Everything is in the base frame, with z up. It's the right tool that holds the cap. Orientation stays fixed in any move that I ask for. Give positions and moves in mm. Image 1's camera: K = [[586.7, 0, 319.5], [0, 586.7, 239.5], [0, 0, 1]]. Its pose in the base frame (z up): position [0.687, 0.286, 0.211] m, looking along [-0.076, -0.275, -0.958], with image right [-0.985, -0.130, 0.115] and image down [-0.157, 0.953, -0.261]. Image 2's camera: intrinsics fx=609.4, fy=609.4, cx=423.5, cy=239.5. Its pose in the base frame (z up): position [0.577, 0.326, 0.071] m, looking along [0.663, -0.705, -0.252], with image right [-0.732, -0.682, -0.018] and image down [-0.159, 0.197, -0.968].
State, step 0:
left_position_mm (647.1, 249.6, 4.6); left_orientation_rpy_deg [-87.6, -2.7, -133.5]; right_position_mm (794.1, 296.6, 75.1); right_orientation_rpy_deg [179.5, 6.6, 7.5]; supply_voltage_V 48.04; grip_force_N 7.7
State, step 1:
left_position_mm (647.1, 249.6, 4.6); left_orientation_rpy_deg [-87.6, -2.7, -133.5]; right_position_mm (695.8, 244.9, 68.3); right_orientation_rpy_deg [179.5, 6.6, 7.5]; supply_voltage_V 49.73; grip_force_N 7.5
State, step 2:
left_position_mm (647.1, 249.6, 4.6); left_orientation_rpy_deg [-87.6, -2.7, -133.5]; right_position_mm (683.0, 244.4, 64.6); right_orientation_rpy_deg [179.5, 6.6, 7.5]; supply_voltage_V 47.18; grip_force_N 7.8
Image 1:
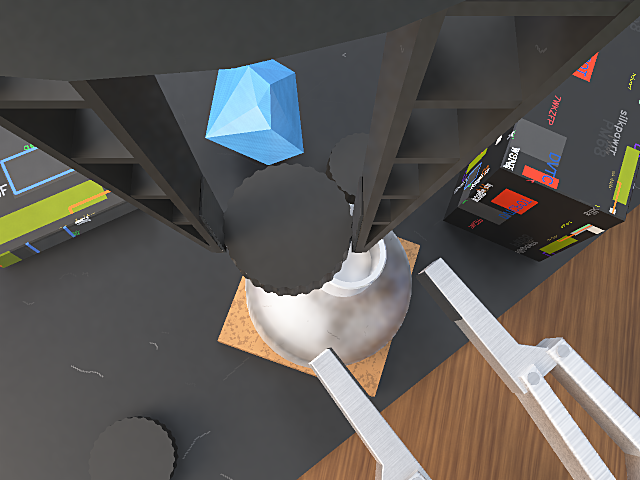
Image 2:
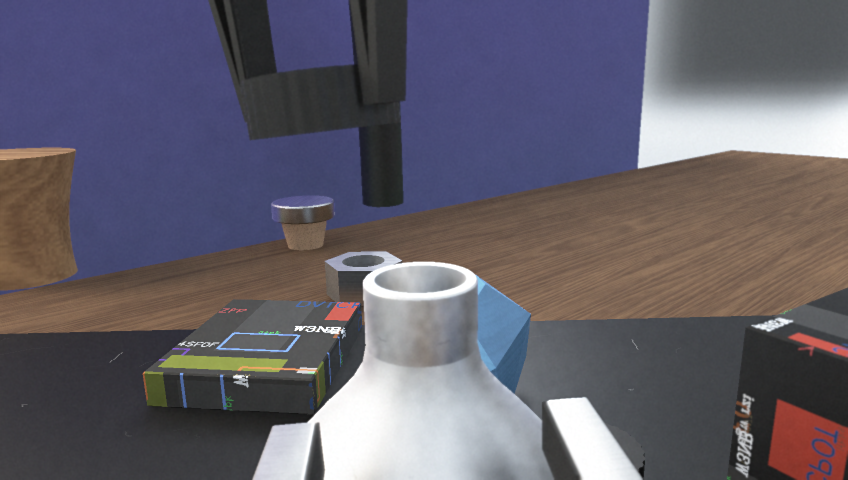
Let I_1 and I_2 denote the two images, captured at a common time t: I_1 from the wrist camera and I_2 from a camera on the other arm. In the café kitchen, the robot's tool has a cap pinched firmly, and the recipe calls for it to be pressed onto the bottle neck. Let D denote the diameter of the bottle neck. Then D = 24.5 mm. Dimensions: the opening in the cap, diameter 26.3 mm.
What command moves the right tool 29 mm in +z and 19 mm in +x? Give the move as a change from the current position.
(19.0, 0.0, 29.0)
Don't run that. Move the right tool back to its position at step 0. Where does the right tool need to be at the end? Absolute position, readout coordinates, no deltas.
(794.1, 296.6, 75.1)
